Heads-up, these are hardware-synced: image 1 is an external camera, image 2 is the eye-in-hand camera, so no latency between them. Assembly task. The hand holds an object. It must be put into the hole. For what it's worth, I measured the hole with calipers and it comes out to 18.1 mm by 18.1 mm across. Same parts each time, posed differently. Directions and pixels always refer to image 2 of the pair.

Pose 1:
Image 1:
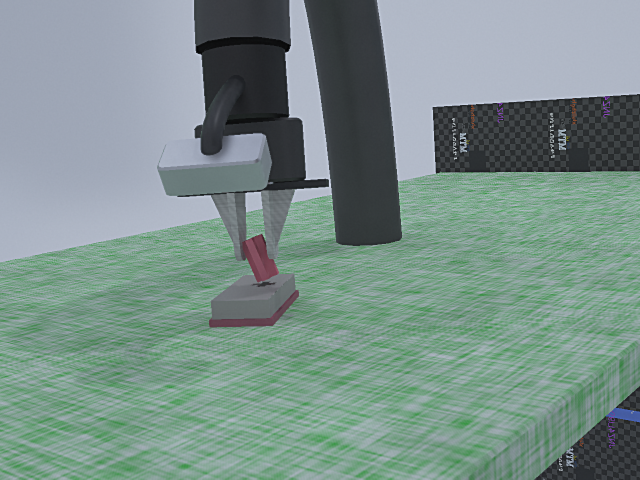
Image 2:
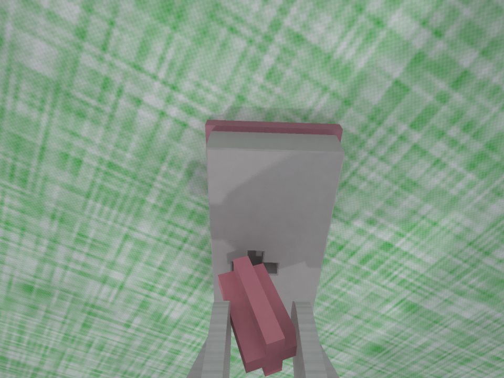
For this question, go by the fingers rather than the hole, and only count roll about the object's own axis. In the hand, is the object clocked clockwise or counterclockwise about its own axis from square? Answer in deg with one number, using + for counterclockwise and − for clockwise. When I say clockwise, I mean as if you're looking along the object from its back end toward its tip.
0
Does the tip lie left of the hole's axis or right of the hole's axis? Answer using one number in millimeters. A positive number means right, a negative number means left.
-5
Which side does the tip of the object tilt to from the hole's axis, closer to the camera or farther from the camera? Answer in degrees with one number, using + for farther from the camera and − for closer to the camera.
-1

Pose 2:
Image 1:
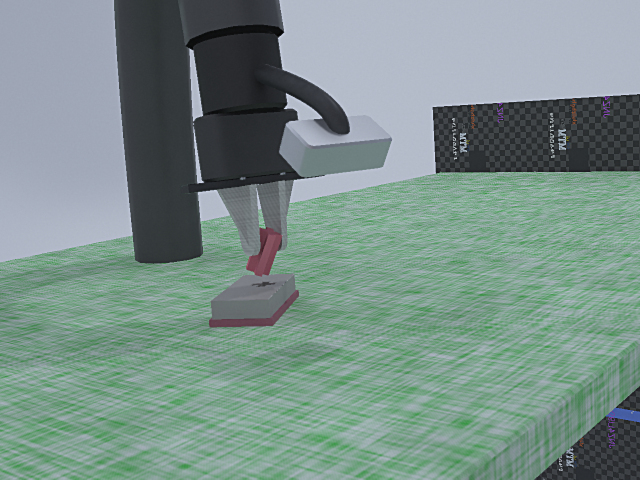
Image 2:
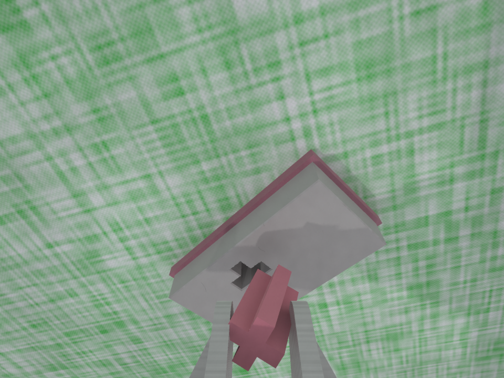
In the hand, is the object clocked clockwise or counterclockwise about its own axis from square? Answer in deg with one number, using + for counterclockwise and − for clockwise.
-25
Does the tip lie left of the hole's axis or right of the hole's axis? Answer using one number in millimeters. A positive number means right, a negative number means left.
10
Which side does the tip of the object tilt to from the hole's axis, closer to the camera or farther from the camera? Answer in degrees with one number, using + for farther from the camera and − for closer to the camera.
20

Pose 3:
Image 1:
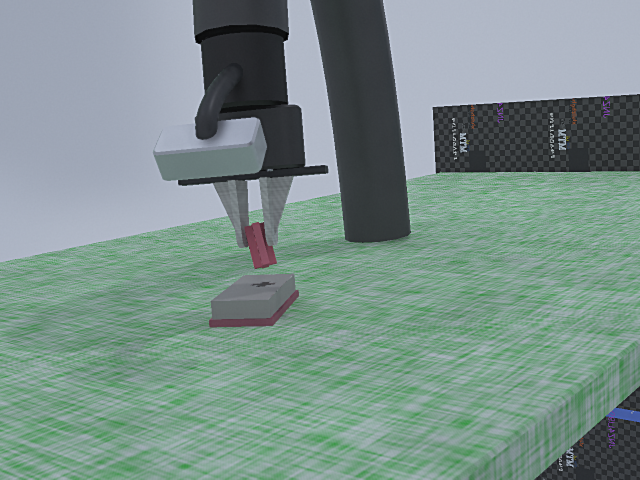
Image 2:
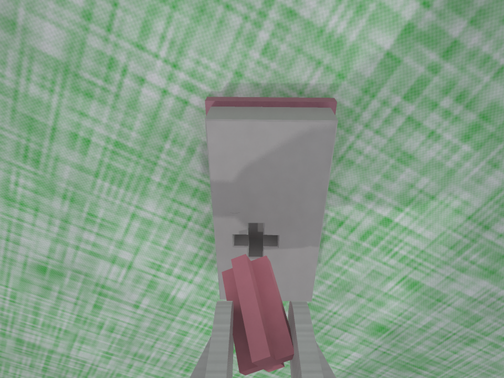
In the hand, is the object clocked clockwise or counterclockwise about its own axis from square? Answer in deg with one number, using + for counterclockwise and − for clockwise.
18
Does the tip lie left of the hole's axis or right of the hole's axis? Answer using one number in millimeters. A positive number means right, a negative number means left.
-3
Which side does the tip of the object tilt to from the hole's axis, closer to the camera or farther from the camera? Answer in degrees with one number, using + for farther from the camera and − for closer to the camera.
-15

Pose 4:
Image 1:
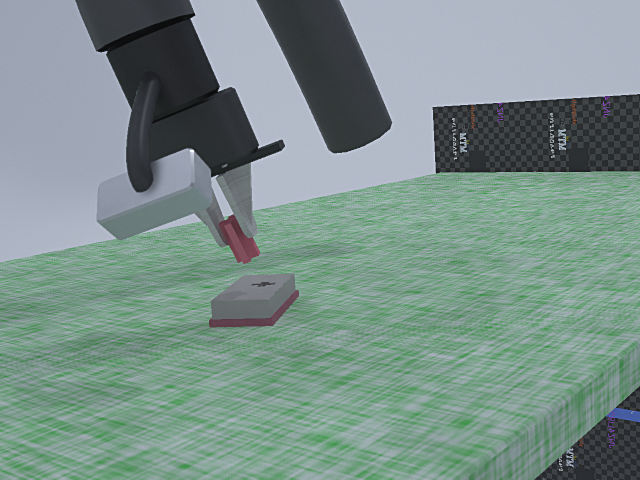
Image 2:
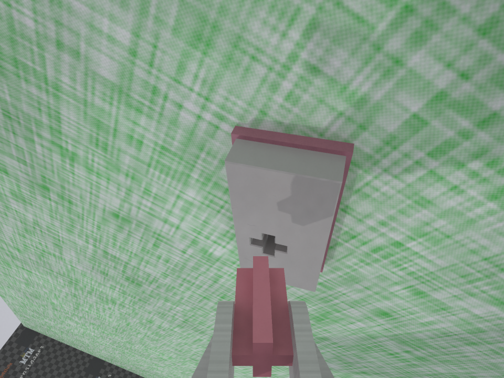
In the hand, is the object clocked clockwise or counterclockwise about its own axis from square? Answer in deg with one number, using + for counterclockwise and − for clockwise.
0
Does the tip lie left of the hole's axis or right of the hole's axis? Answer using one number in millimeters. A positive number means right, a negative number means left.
0
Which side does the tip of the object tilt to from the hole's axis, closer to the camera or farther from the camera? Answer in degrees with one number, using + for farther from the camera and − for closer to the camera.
19

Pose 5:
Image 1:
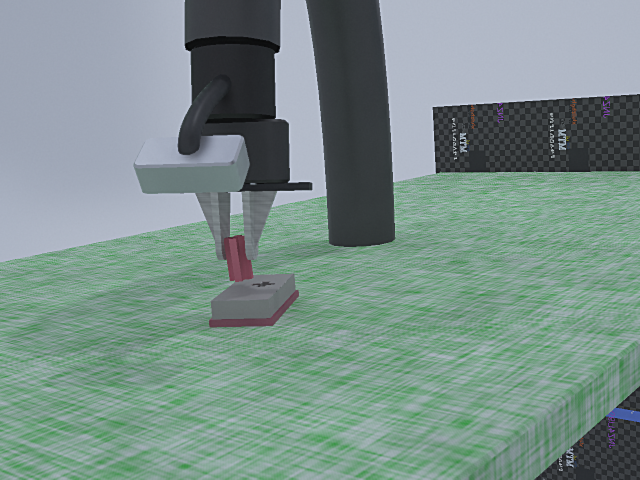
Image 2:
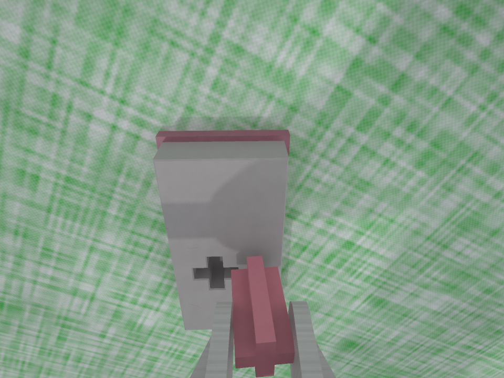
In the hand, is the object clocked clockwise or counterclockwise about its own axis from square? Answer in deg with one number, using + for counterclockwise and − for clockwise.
0
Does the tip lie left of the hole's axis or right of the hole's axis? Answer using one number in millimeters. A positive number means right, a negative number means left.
15
